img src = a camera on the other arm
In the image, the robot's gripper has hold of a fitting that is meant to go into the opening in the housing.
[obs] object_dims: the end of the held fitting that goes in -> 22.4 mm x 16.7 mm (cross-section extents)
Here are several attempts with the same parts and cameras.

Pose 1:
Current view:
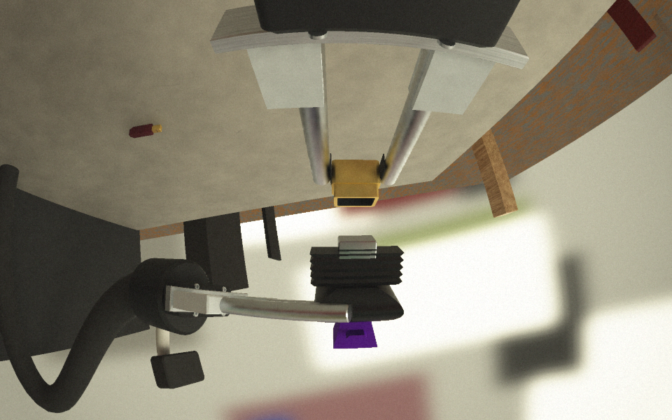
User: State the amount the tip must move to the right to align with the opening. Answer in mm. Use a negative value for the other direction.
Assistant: -0.3

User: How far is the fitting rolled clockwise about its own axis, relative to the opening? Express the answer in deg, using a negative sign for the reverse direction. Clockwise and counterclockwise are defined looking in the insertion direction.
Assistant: 1

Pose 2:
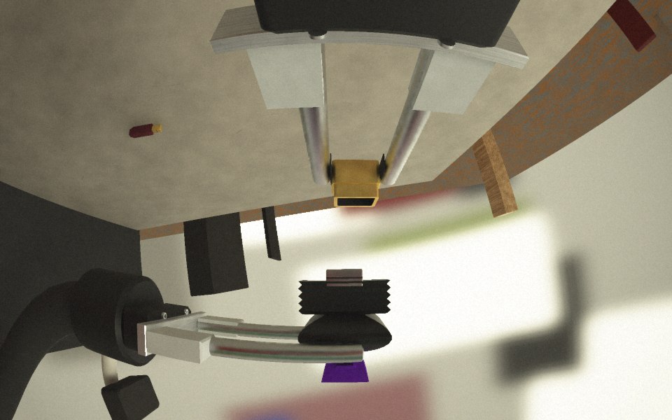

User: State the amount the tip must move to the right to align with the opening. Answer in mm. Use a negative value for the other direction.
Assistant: 7.5

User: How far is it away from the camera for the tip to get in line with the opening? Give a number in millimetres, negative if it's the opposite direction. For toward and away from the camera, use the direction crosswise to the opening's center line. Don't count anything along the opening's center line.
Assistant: -7.3

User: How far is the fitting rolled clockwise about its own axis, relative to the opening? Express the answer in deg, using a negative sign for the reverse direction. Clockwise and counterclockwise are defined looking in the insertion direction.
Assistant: -2

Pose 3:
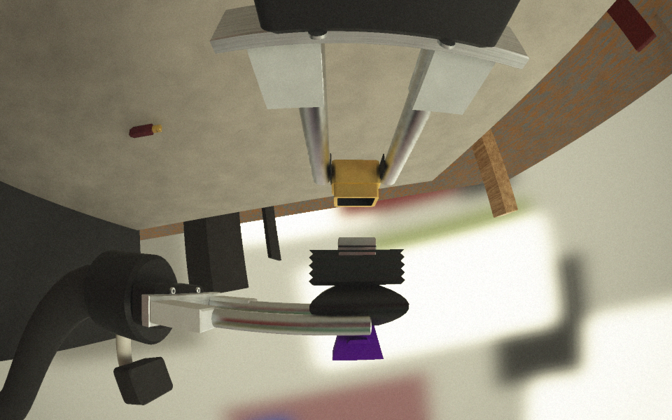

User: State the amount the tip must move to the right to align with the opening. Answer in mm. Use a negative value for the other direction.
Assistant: 0.0

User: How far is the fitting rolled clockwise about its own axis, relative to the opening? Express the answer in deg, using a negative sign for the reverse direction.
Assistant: 0
